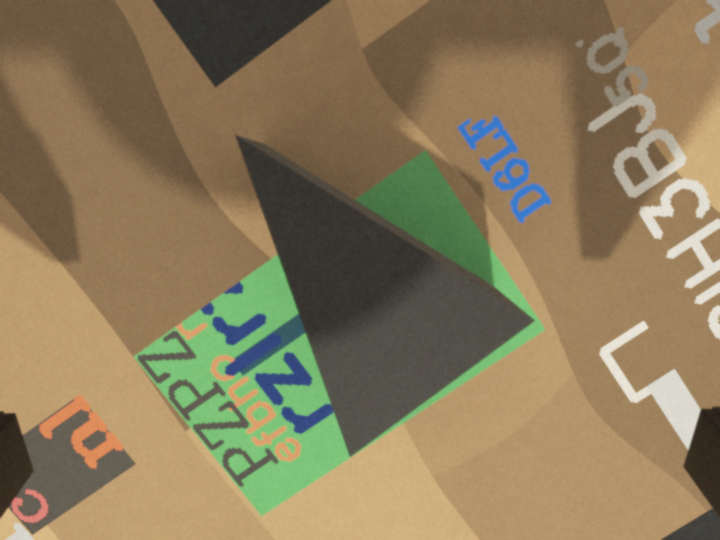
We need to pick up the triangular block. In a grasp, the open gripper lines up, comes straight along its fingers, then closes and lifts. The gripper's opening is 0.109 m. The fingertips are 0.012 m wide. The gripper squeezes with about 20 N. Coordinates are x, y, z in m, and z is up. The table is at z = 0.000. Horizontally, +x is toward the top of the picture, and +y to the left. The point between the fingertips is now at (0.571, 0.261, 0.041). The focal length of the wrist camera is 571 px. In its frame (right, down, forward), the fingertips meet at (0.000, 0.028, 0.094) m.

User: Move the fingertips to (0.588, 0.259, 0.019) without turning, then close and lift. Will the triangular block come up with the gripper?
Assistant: Yes
